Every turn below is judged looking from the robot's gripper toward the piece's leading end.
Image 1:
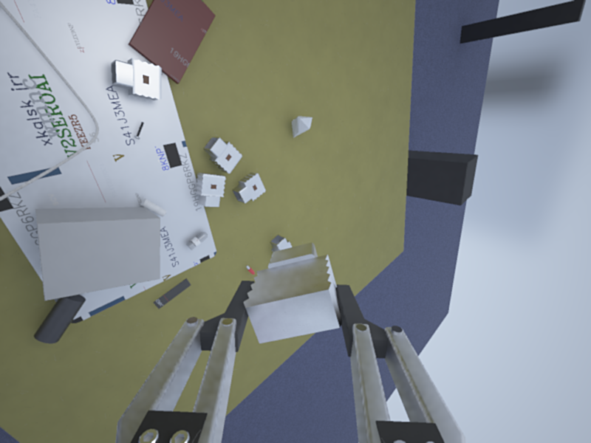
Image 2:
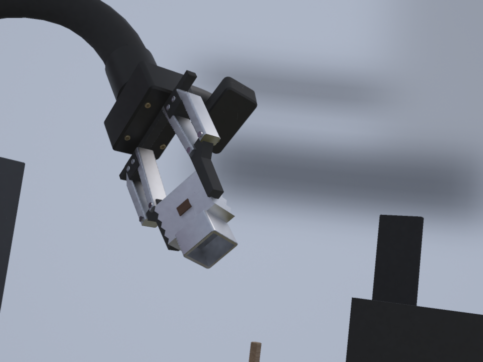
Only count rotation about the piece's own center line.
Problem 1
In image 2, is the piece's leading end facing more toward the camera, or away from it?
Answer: Toward
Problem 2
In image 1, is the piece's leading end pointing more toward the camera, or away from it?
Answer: Away
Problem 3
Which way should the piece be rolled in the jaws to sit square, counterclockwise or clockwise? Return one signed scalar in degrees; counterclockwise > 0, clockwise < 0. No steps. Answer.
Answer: -18
